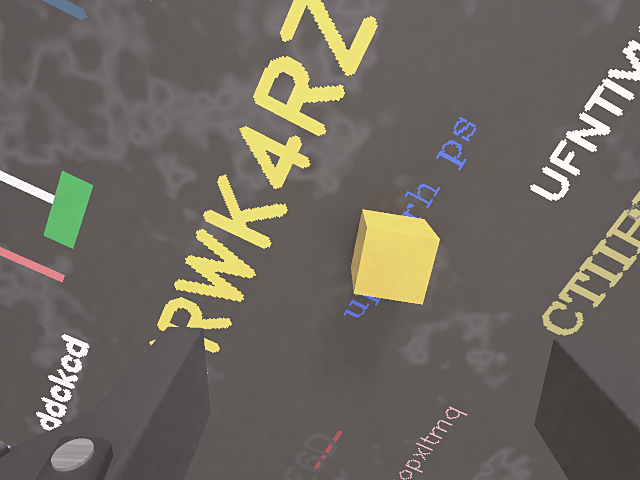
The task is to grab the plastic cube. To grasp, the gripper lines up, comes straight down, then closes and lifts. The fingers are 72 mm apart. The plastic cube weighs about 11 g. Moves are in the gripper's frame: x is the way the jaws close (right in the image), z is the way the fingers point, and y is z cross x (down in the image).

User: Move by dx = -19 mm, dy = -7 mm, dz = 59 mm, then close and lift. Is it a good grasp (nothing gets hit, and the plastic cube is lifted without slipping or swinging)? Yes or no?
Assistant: No

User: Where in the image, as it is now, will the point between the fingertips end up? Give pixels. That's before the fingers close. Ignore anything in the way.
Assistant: (304, 250)

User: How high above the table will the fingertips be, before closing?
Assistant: 13 mm
